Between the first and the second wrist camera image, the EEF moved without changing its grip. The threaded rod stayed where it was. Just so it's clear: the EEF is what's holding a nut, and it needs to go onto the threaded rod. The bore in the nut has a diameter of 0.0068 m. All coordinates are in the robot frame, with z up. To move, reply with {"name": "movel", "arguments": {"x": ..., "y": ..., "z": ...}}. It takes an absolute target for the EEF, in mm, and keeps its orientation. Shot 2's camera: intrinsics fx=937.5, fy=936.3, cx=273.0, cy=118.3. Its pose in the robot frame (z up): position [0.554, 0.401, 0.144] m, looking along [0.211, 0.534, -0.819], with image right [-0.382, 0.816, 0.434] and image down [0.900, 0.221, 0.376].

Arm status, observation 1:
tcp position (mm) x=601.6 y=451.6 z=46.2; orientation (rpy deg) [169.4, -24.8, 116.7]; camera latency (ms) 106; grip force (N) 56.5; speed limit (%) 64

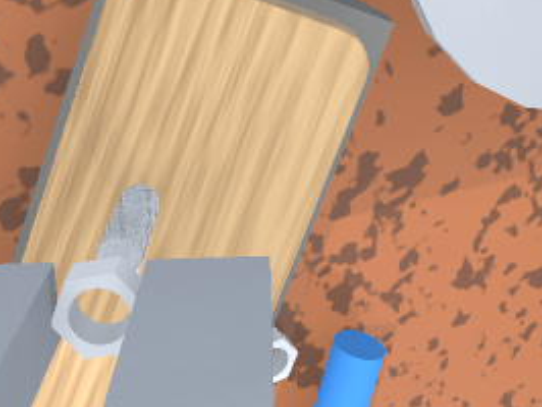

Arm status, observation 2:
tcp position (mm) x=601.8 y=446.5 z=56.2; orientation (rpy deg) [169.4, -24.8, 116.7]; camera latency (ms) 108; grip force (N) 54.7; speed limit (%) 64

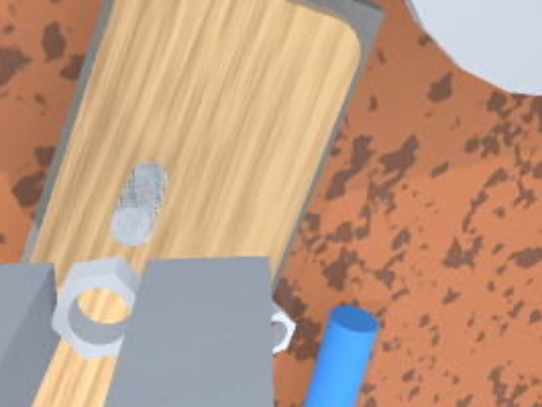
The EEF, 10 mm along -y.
{"name": "movel", "arguments": {"x": 601.8, "y": 436.5, "z": 56.2}}
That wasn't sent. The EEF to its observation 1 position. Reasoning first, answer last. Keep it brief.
Now at x=601.8 y=446.5 z=56.2
Move by x=-0.2 y=5.1 z=-10.0
x: 601.8 - 0.2 = 601.6
y: 446.5 + 5.1 = 451.6
z: 56.2 - 10.0 = 46.2
So: {"name": "movel", "arguments": {"x": 601.6, "y": 451.6, "z": 46.2}}
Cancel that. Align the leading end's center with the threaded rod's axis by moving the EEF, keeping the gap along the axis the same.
{"name": "movel", "arguments": {"x": 601.9, "y": 446.3, "z": 56.1}}
